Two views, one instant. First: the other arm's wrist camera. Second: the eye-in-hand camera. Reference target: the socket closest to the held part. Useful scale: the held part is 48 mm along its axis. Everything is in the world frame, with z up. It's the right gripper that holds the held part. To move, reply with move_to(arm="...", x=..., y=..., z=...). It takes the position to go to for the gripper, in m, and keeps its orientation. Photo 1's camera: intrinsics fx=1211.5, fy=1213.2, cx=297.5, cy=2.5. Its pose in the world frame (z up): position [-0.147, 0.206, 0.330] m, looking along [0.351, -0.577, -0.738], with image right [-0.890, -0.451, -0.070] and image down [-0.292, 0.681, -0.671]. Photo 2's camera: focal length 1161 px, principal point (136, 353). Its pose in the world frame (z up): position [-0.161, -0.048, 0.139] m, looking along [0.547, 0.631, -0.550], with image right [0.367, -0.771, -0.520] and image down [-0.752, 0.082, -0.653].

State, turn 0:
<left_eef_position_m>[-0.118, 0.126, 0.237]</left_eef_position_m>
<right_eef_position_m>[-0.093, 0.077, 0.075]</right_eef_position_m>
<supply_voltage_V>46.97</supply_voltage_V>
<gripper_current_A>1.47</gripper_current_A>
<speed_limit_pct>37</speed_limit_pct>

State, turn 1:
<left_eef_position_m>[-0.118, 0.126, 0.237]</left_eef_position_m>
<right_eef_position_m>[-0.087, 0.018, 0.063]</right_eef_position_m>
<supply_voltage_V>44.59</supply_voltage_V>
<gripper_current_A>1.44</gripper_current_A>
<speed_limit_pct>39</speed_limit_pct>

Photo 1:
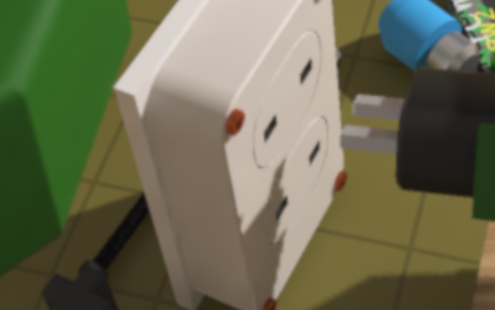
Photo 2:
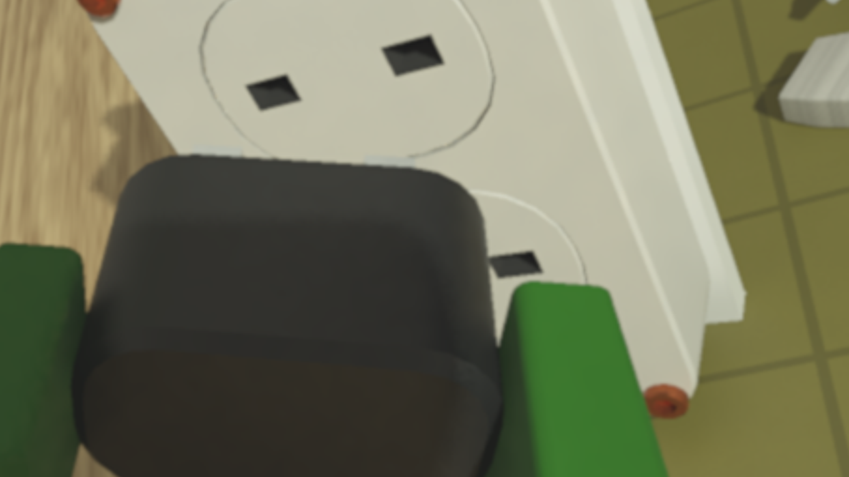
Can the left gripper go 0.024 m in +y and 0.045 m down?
move_to(arm="left", x=-0.118, y=0.150, z=0.192)
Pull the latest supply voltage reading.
44.59 V
